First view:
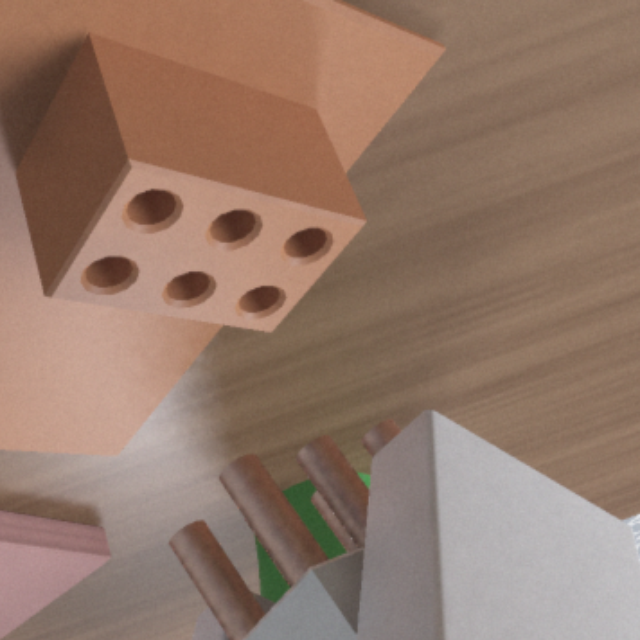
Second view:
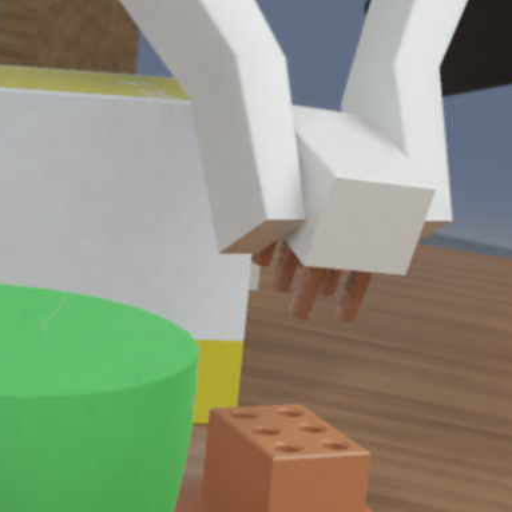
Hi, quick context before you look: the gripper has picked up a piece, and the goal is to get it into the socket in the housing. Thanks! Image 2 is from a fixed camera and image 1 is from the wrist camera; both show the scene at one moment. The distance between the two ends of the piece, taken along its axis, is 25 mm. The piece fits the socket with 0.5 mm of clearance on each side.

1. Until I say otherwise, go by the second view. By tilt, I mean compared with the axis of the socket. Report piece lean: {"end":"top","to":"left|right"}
{"end":"top","to":"right"}
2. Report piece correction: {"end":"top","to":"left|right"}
{"end":"top","to":"left"}
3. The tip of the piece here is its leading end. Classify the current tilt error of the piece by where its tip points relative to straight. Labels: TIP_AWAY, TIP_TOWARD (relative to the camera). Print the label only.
TIP_AWAY
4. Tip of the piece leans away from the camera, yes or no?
Yes
